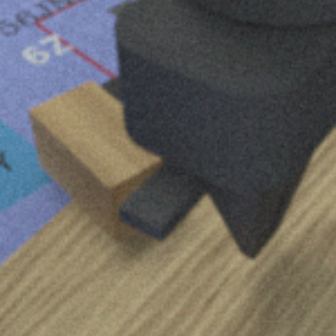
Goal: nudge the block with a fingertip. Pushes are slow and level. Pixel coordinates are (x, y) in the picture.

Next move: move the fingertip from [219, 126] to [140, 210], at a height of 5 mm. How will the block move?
It slides, and turns clockwise by about 50° (seen from above).
